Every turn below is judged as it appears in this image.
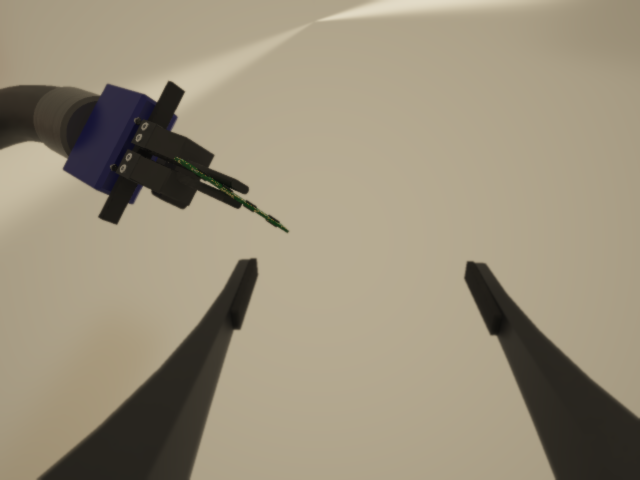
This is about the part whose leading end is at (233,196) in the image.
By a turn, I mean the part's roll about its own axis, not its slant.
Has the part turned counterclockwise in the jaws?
No
